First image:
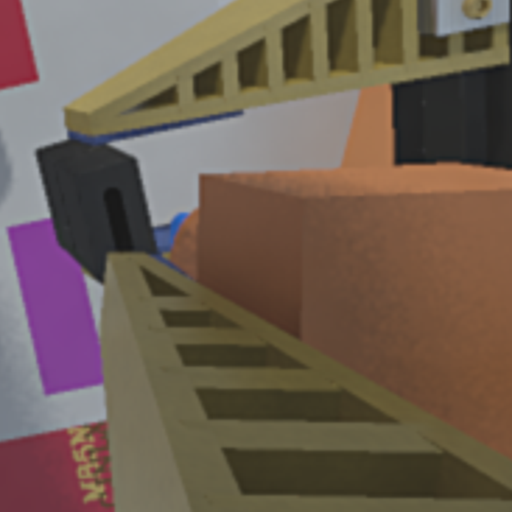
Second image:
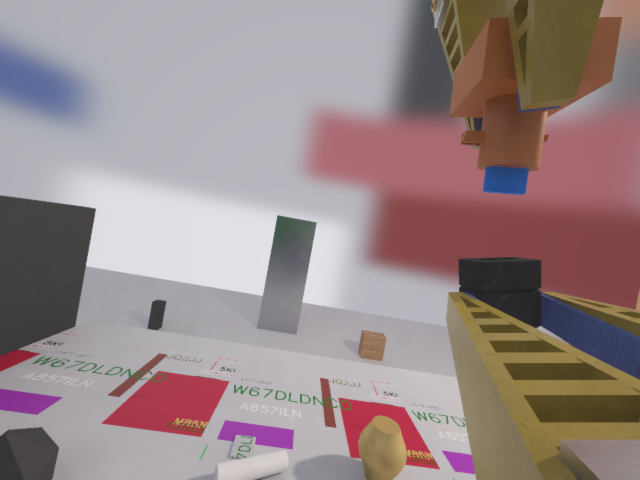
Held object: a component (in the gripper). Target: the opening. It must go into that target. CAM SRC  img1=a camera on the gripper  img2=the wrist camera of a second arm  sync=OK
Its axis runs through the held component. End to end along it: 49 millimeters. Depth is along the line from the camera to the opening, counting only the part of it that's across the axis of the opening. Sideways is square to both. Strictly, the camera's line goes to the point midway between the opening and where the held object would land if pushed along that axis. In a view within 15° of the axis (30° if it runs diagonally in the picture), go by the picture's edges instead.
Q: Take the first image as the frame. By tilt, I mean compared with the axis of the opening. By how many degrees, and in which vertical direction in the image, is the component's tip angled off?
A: 7° down
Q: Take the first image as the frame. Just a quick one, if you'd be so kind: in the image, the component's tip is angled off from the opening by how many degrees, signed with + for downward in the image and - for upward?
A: +7°
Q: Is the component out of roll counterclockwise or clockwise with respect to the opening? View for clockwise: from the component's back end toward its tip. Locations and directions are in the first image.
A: Clockwise
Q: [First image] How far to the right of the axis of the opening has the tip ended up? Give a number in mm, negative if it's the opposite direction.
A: -0.5
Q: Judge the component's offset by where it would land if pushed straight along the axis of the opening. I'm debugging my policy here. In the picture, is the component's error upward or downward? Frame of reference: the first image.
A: Upward
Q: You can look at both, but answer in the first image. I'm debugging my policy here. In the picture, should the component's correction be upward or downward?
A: Downward
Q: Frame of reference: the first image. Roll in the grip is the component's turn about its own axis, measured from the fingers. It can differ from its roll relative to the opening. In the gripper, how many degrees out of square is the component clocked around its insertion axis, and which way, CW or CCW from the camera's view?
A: 3° CCW
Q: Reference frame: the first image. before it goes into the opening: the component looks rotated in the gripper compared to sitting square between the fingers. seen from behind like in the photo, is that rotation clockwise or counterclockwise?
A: counterclockwise
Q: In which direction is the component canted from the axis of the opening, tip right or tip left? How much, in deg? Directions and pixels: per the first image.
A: Left, 1°
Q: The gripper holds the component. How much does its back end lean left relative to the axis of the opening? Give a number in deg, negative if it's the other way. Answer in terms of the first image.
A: -1
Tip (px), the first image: [180, 254]
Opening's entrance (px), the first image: [118, 222]
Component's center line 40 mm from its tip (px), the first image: [381, 341]
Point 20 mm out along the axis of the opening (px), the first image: [171, 258]
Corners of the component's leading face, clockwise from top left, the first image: [171, 214], [189, 213], [189, 294], [170, 295]
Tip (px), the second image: [503, 193]
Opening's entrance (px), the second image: [498, 259]
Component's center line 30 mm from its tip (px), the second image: [515, 106]
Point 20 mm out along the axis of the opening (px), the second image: [498, 203]
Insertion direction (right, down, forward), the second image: [0.02, 1.00, 0.03]
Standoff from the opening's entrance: 23.5 mm
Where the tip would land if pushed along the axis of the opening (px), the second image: [503, 258]
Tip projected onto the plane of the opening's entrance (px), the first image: [116, 212]
